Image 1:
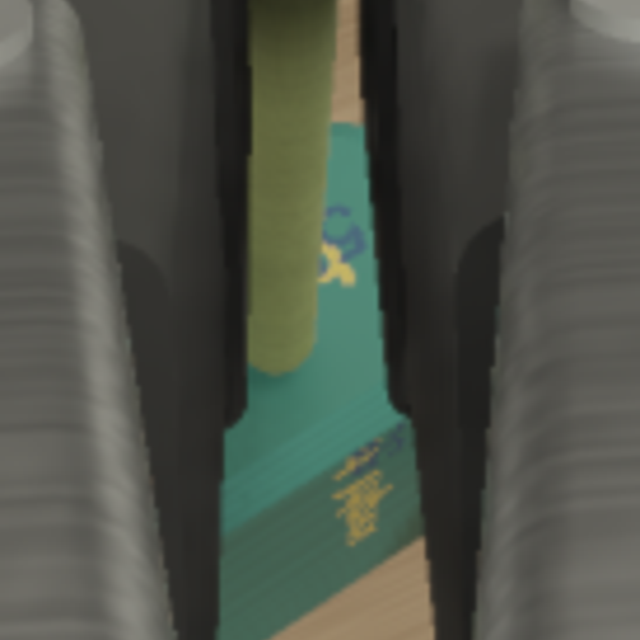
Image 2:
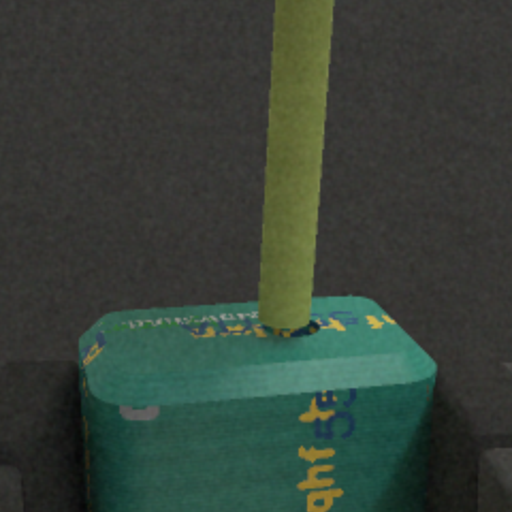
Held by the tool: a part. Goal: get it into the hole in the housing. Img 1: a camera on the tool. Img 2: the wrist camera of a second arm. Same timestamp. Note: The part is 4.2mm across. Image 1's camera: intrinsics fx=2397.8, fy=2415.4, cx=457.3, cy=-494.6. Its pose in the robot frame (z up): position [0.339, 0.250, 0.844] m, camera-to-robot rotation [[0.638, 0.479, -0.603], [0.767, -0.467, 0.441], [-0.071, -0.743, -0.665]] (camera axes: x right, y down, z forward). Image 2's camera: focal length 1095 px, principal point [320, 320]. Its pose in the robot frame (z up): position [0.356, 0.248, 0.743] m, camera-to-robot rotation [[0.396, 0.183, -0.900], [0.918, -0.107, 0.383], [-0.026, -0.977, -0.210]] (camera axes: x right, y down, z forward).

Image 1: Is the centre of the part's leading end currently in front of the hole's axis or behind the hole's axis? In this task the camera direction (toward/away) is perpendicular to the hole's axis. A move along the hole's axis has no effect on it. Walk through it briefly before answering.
Image 1: tip at [276, 335], hole at [275, 295]
Image 2: tip at [283, 318], hole at [291, 326]
Let g be the gap along the axis, d the offset away from image 1's camera, and s the offset to the right in image 1
s ≈ -0.1 mm
In image 1 it looks -2.0 mm out along the axis: 0.39 g + 0.92 d = -2.0
In image 2 it looks 0.6 mm out along the axis: 0.93 g + 0.35 d - 0.07 s = 0.6
Solving: g = 1.7 mm, d = -2.9 mm
Answer: in front
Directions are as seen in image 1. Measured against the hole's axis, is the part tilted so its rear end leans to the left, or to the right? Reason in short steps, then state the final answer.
Tip at [276, 335]
30 mm back along its center line: [287, 74]
If it were straight, that would be at [258, 65]
The difference has a component of 28.0 px to the right
At about 22.47 px/mm, that's 28.0 / 22.47 = 1.2 mm
Its rear end leans asin(1.2 / 30) = 2° that way, so its tip points to the left
Answer: right
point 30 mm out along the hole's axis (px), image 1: [257, 25]
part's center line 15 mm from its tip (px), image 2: [295, 133]
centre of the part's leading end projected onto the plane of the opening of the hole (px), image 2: [283, 339]
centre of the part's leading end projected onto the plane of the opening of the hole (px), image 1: [277, 348]
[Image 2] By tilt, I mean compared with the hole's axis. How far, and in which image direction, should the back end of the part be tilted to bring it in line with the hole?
2° to the left
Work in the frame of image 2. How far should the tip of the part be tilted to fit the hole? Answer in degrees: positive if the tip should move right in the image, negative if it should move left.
+2°
